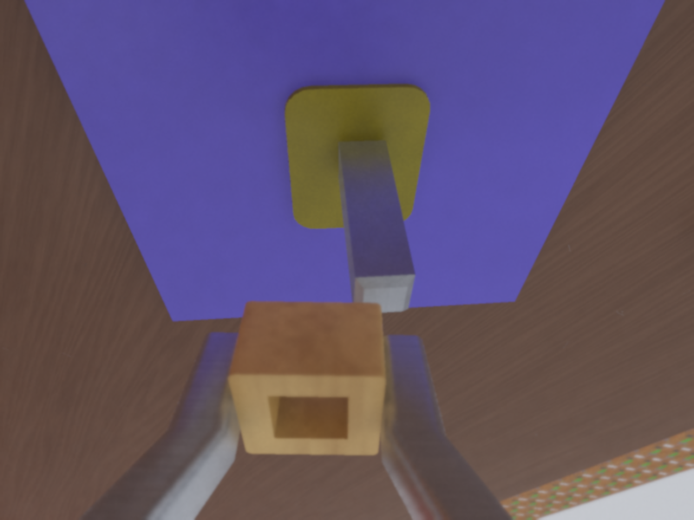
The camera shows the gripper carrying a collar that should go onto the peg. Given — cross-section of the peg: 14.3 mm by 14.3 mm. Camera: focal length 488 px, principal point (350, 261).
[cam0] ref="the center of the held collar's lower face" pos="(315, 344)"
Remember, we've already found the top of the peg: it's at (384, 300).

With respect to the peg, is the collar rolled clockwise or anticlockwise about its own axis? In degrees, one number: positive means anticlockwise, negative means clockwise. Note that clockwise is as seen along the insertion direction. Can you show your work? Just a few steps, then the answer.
Across its leading end, its midline runs from (252, 343) to (377, 345)
Matched to the peg, that would run from (252, 343) to (377, 345)
So it's rolled about 0°
Answer: 0

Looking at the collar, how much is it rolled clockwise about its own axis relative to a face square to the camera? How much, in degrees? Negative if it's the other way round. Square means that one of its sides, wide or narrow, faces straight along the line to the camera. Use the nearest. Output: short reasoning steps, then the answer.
Across its leading end, its midline runs from (252, 343) to (377, 345)
Square to the camera, that would run from (252, 340) to (377, 348)
So it's rolled about 4° anticlockwise
Answer: -4

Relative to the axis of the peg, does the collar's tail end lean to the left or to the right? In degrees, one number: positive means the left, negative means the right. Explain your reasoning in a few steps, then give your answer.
Leading end at (315, 344)
10 mm back along its center line: (312, 382)
If it were straight, that would be at (317, 385)
The difference has a component of 3.9 px to the left
At about 4.73 px/mm, that's 3.9 / 4.73 = 0.8 mm
Its tail end leans asin(0.8 / 10) = 5° that way, so its leading end points to the right
Answer: +5

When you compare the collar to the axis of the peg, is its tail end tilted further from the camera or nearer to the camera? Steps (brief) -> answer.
If it were straight, the collar would be seen about 60° from end-on
It's seen about 51° from end-on
Its tail end leans 60 - 51 = 9° nearer to the camera, so its leading end points further from the camera
Answer: nearer
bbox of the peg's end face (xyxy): [362, 286, 407, 313]
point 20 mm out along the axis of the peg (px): (396, 375)
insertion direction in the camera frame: [-0.09, -0.77, 0.63]
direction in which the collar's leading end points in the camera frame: [0.00, -0.66, 0.76]
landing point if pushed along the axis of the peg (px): (313, 304)
